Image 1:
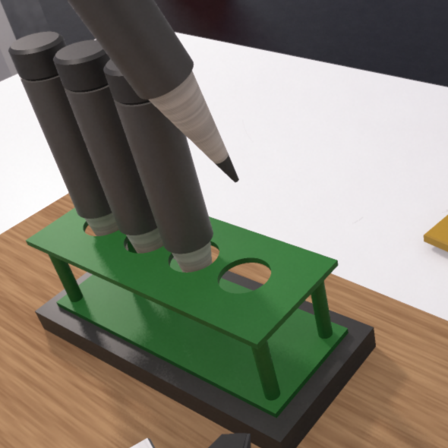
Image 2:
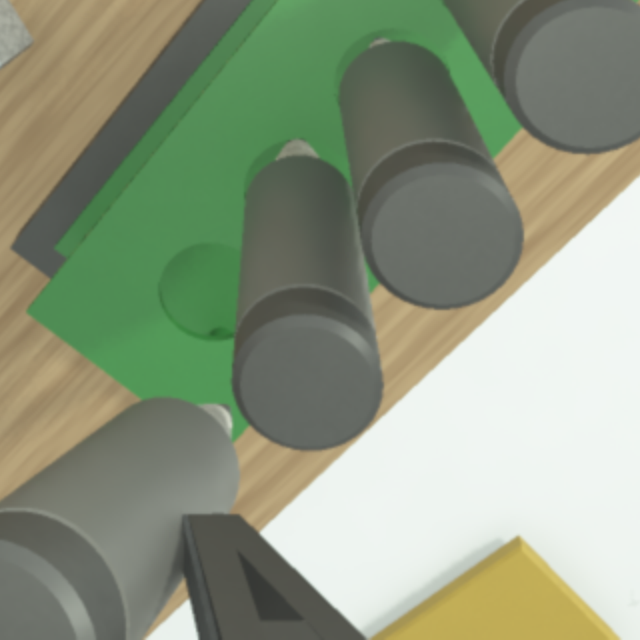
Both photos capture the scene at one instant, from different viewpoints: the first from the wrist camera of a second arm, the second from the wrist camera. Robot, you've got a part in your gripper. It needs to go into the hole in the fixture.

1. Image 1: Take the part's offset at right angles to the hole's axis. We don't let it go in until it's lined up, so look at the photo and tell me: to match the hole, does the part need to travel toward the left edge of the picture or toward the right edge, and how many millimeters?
Toward the left edge, 4.6 mm

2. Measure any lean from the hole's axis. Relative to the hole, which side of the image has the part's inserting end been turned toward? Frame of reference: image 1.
Right

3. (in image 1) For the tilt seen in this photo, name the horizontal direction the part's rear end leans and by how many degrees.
Left, 17.4°

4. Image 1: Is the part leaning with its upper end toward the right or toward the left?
Its upper end is leaning toward the left.

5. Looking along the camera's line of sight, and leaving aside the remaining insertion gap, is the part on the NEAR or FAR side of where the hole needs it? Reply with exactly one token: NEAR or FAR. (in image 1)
FAR

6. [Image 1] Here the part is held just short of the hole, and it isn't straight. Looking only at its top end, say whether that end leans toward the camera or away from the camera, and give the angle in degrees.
Toward the camera, 4.9°
